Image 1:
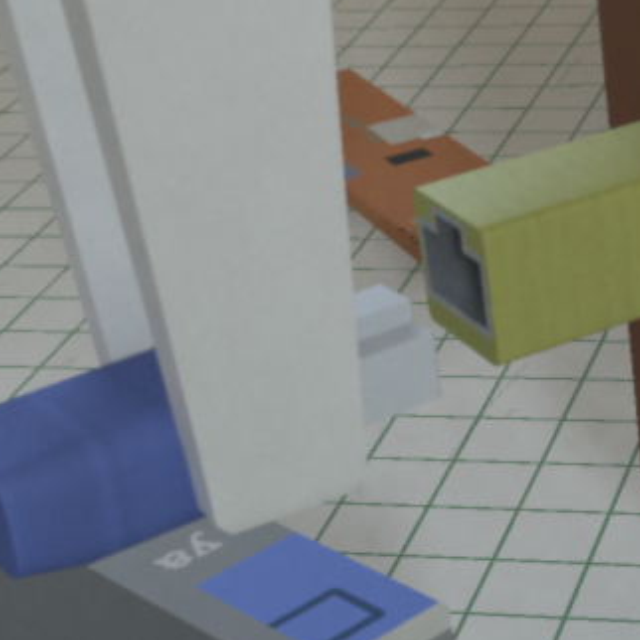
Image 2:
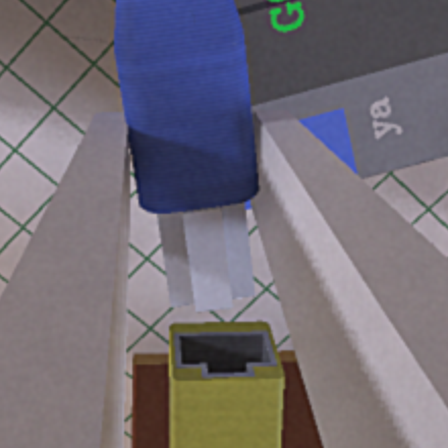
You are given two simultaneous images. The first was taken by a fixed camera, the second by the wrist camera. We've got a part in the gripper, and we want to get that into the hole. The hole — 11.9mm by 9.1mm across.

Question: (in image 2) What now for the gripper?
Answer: Tilt the part's tail end 7 degrees right, pivoting on its leading end. Move the part 1.9 mm right and 4.2 mm toward the camera. Then slide it straight in.
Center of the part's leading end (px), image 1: [404, 344]
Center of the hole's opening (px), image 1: [455, 276]
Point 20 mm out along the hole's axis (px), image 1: [258, 339]
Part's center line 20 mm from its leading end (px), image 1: [215, 417]
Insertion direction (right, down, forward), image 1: [0.86, -0.31, 0.41]
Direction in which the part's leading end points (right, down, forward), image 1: [0.79, -0.34, 0.51]
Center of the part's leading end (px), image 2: [211, 290]
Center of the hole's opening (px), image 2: [223, 349]
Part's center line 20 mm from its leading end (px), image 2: [193, 158]
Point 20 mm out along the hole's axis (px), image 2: [226, 215]
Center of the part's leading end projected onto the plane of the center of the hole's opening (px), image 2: [210, 331]
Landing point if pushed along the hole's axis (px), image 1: [467, 323]
